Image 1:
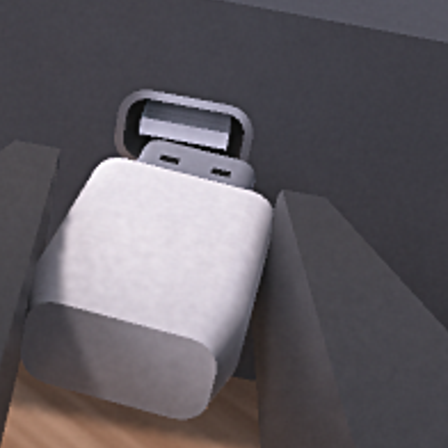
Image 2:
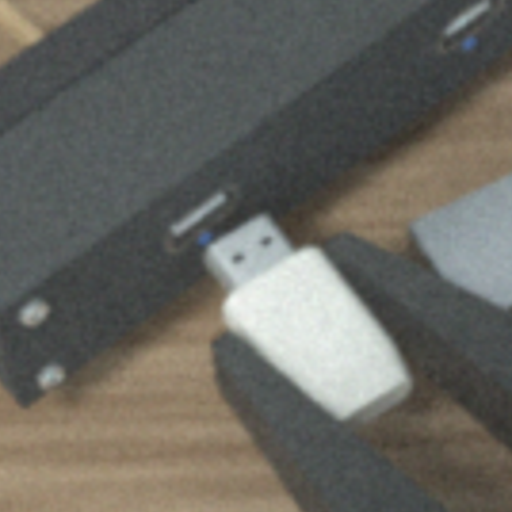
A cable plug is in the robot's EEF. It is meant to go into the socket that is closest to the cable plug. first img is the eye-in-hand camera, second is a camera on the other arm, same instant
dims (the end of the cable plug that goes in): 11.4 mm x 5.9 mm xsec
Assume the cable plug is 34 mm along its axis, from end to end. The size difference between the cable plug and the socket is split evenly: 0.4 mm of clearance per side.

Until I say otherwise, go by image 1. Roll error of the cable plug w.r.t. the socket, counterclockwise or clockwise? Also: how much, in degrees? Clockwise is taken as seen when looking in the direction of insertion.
Clockwise, 1.6°
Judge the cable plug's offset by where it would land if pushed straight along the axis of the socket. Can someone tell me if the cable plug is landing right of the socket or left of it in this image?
It's landing right of it.
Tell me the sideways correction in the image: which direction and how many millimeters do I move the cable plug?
Left, 2 mm
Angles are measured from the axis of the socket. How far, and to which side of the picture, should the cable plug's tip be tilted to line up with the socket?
5.3° to the left
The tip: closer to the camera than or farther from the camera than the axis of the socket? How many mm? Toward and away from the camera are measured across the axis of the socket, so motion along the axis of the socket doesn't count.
Farther, 2 mm
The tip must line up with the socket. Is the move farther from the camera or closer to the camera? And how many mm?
Closer, 2 mm
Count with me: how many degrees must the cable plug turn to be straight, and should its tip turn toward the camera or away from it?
1.7 degrees, away from the camera.
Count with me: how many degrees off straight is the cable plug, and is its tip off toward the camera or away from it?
1.7 degrees, toward the camera.
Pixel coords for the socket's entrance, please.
[183, 136]
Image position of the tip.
[196, 176]
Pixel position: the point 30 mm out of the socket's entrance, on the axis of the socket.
[150, 274]
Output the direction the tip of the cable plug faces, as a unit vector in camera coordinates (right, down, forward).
[0.20, -0.47, 0.86]
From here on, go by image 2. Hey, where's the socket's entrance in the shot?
[202, 218]
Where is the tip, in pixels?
[236, 238]
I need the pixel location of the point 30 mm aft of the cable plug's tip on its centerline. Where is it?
[353, 390]
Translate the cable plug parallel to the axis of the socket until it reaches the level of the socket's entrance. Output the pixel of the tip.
[214, 216]
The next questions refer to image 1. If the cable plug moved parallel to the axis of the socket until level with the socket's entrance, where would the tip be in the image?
[200, 156]
